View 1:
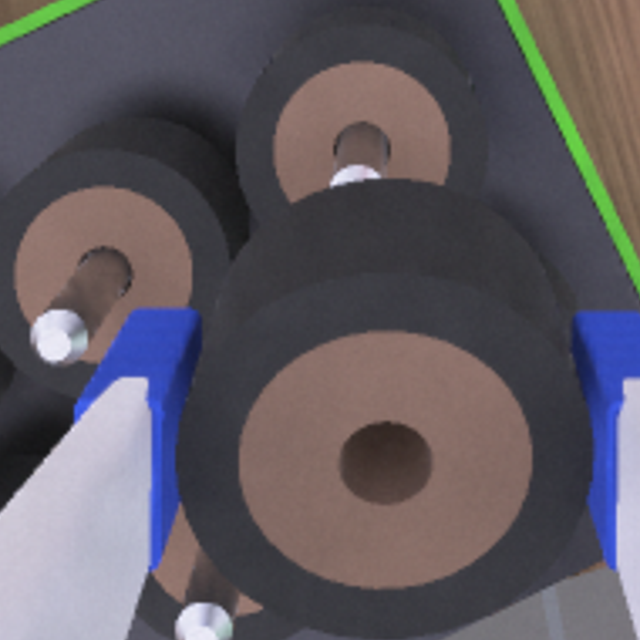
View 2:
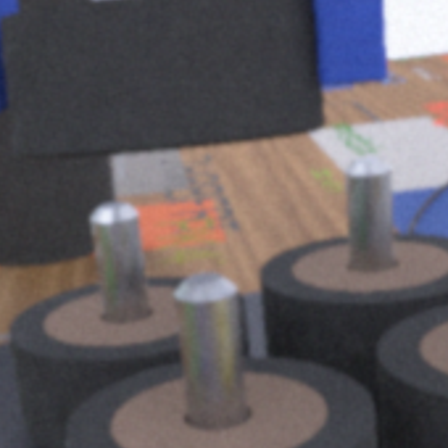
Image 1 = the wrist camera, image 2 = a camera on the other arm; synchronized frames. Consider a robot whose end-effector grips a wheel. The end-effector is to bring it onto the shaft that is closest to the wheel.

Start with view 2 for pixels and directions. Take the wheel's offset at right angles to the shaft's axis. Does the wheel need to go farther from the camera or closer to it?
Closer to the camera, by 12 mm.
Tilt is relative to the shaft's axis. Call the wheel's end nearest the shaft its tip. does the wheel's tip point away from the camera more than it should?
no
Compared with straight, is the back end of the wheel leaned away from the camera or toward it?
Away from the camera
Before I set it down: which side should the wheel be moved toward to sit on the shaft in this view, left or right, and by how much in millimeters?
Right, 3 millimeters
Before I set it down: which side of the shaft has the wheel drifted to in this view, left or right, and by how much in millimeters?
Left, 3 millimeters
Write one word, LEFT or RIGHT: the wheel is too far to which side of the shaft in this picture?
LEFT
